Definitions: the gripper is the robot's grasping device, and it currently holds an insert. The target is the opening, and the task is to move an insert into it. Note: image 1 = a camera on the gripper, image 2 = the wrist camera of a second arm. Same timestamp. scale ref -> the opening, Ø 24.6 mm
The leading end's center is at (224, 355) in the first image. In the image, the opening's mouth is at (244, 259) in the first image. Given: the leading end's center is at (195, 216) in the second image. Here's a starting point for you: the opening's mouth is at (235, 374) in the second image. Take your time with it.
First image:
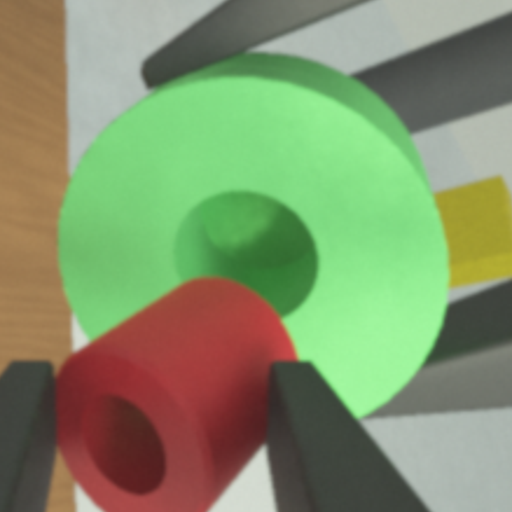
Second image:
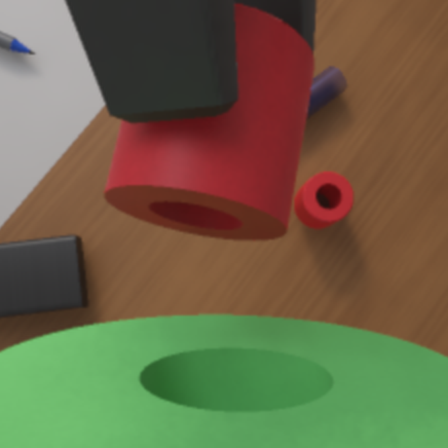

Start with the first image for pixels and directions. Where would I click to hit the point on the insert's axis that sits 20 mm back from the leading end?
(141, 428)

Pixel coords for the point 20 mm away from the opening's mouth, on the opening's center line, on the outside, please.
(222, 319)

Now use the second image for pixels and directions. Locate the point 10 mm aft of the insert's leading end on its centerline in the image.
(210, 143)

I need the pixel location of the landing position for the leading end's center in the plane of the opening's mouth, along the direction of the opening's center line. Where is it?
(194, 369)

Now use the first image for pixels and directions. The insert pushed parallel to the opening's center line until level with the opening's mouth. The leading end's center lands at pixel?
(245, 290)

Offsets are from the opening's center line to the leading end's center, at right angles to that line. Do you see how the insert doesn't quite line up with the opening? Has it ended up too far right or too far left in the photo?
It's ended up too far right.

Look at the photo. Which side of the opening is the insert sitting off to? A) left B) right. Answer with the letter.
B

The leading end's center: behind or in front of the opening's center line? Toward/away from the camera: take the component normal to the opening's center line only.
behind

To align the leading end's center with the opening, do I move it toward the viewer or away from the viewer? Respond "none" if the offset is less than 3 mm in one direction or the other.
toward

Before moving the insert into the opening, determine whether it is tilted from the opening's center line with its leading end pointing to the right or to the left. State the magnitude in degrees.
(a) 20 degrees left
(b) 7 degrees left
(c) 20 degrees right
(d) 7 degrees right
c

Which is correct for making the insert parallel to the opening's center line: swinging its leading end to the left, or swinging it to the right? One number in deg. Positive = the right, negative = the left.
-20

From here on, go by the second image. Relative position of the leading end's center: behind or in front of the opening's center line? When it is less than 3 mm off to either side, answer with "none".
none

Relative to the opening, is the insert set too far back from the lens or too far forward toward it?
Too far back from the lens, 2.0 mm.
